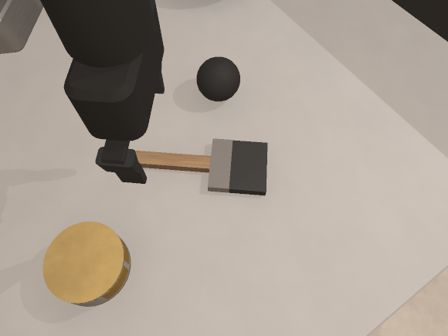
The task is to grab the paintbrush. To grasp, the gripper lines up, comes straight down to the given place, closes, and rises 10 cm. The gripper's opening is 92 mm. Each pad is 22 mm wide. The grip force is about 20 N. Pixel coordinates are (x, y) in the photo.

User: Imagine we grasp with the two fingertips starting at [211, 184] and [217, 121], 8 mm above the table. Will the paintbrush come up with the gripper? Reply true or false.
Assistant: false
